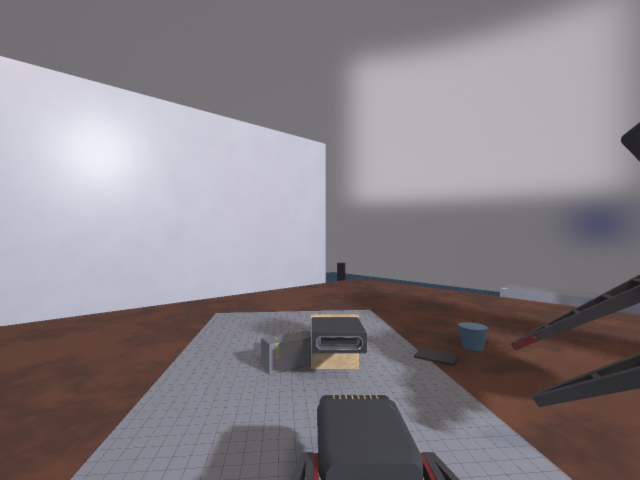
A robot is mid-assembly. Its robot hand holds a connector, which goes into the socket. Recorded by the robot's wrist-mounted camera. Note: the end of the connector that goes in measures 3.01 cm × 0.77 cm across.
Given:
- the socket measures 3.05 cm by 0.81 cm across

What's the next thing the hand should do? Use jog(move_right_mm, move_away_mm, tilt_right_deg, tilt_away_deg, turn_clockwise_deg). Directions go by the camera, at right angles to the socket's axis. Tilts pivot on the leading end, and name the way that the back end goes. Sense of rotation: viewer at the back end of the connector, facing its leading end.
jog(0.0, 0.0, 0, 0, 0)
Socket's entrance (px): (339, 342)
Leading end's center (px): (354, 403)
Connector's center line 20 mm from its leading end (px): (362, 433)
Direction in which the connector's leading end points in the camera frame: [0.00, 0.00, 1.00]
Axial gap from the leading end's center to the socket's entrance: 76.0 mm
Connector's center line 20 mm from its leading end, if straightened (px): (362, 433)
